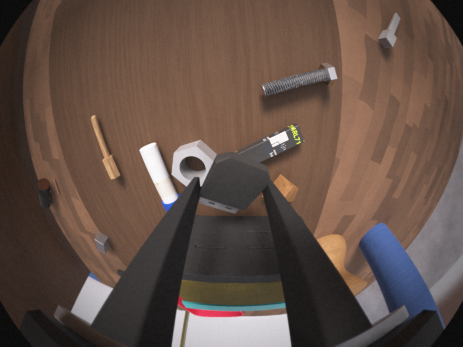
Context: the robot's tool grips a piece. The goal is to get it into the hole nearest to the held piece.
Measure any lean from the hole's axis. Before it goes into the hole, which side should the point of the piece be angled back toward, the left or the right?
It should be angled back toward the right.
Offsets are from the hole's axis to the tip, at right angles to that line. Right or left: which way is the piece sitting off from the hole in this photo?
right
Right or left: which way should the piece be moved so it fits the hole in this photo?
left
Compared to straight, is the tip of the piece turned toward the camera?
No
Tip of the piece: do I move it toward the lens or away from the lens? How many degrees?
Toward the lens, 22.2°
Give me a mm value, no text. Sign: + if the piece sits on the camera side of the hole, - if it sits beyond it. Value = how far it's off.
-4.8
